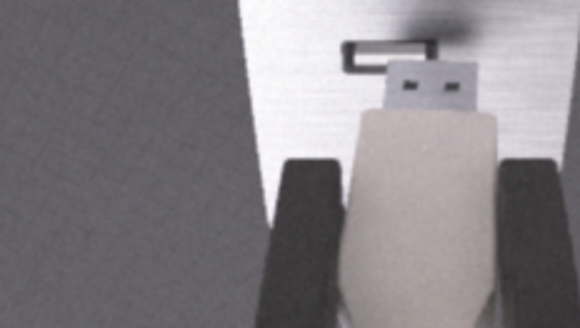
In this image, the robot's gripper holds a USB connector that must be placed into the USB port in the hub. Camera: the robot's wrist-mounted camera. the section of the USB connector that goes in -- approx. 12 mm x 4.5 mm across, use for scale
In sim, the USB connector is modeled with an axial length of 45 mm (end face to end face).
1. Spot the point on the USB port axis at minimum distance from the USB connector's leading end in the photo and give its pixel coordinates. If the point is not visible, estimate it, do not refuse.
[388, 73]
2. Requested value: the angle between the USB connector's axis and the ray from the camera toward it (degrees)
38°
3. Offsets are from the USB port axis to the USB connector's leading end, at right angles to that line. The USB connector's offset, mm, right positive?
5.9 mm
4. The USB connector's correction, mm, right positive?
-5.9 mm
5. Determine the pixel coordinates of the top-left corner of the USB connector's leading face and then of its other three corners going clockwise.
[388, 57], [478, 60], [477, 87], [388, 83]
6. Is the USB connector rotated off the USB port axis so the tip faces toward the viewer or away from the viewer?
toward
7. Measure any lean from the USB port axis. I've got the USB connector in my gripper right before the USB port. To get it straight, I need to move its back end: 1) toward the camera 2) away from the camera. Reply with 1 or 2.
1
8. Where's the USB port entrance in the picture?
[389, 57]
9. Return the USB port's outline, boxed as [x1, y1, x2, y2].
[343, 42, 434, 71]
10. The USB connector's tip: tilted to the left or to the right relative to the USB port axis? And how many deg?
right, 3°
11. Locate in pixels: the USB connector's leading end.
[433, 72]
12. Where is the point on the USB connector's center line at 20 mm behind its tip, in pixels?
[425, 176]
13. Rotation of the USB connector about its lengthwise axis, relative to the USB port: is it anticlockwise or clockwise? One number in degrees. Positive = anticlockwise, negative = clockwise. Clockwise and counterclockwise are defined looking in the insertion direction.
0
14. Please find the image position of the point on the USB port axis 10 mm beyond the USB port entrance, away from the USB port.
[387, 102]
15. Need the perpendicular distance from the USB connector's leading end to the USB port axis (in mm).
6.0 mm
